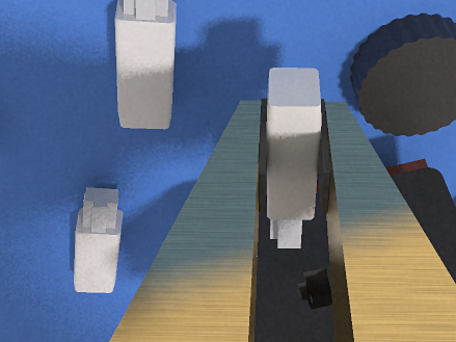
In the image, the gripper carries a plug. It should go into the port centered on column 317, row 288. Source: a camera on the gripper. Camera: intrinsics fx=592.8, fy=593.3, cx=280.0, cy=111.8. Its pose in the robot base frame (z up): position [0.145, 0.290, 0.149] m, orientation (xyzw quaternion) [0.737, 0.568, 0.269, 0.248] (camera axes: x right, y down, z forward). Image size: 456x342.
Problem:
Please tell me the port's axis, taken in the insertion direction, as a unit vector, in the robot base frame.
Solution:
[1.00, 0.00, 0.00]

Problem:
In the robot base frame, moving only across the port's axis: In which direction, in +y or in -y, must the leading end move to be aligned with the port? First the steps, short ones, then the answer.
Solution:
Move right ≈ 2.7 mm, along [0.00, 0.99, -0.14]
Move away from the camera ≈ -13.0 mm, along [0.00, -0.14, -0.99]
y: 2.7 × 0.99 + -13.0 × -0.14 = 4.5 mm
So: +y

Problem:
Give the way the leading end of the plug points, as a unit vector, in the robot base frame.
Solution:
[0.97, -0.23, 0.04]

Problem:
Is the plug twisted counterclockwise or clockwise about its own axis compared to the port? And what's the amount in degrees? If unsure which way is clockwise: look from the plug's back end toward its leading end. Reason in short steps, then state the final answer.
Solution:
Across its leading end, its midline runs from (274, 232) to (303, 233)
Matched to the port, that would run from (274, 234) to (303, 231)
So it's rolled about 6° clockwise
So: 6 degrees clockwise

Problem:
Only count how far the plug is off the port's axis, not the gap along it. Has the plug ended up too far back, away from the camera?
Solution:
Yes

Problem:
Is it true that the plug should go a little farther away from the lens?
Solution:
No

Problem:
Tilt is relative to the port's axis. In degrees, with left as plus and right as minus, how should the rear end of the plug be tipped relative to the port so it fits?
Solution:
+13°

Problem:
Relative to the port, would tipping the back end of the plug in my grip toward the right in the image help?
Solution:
No

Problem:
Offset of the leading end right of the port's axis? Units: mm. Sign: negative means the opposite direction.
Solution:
-2.7

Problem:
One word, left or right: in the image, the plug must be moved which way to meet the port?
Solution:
right

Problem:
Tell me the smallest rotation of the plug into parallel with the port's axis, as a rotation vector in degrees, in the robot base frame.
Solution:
[0, 3, 13]
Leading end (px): (289, 232)
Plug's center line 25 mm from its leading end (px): (291, 173)
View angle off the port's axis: 30 degrees
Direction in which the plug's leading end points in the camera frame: [-0.01, 0.77, 0.64]
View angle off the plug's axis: 39 degrees
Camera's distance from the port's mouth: 18.2 cm
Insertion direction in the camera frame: [0.21, 0.70, 0.68]
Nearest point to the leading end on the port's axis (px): (310, 266)
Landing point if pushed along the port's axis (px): (296, 255)
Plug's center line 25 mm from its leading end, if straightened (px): (270, 179)
